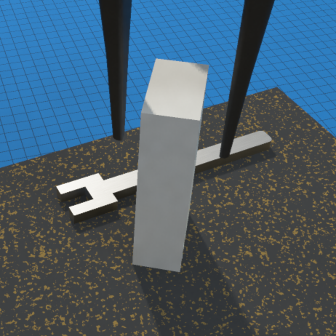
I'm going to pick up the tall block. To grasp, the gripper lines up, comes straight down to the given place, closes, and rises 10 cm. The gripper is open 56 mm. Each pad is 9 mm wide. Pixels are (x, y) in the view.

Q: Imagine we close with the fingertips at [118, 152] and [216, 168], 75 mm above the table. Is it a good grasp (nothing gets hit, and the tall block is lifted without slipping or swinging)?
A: Yes.
